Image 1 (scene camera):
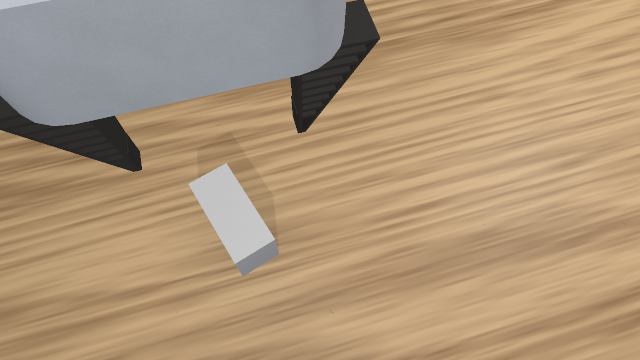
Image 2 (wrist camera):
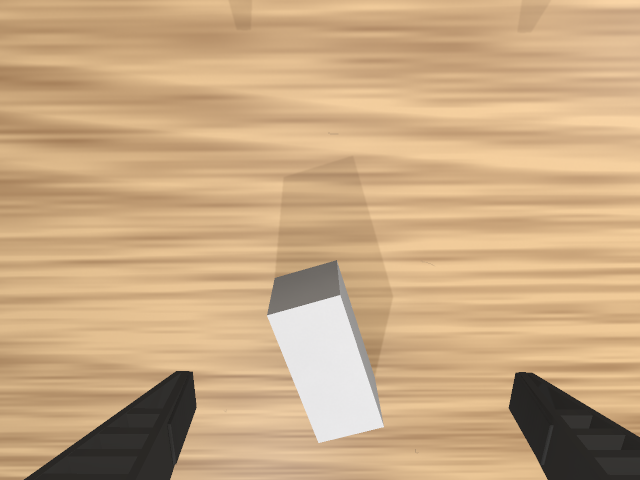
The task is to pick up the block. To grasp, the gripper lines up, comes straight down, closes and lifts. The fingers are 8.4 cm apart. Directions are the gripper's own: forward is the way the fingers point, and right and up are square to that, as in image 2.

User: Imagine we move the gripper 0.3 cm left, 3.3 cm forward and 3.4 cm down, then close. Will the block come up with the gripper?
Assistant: No

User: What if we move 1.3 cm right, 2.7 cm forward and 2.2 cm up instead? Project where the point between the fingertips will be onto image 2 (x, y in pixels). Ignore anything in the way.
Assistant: [391, 272]

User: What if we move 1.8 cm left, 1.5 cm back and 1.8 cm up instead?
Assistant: [277, 367]

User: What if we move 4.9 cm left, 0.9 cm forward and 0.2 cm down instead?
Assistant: [179, 375]

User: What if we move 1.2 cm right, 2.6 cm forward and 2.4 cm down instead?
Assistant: [380, 396]
